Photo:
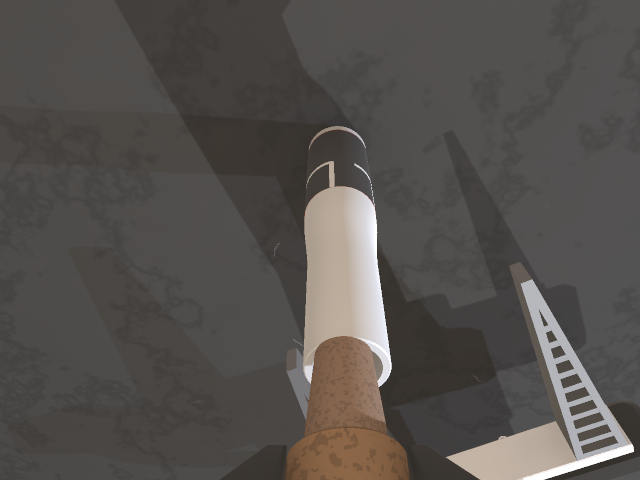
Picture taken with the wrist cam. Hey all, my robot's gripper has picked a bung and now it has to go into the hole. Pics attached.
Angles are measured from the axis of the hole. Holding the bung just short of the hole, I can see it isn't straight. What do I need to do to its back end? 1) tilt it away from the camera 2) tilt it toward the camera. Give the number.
2

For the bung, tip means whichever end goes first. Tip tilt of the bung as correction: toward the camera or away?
As correction, the tip should be tilted 2.7° away from the camera.

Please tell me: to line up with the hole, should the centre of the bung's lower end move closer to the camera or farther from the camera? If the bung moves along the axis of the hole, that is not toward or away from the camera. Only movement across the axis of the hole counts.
farther

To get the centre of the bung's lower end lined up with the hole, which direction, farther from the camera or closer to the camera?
farther

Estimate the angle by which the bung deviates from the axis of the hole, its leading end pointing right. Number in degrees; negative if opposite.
+0.4

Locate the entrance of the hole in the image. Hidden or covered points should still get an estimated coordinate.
[347, 369]

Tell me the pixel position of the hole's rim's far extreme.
[348, 392]

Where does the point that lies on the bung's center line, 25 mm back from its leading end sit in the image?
[346, 455]

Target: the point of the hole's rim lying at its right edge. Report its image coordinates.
[383, 368]

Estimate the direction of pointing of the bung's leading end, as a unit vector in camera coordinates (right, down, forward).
[0.00, -0.61, 0.79]

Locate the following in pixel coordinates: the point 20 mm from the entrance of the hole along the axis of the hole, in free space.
[350, 441]

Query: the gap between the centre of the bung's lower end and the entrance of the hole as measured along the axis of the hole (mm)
2.7 mm

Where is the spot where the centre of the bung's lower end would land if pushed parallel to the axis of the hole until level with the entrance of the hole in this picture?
[343, 346]

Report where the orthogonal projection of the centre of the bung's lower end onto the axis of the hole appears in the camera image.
[347, 378]

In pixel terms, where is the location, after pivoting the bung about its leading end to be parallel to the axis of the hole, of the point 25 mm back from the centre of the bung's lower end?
[347, 451]
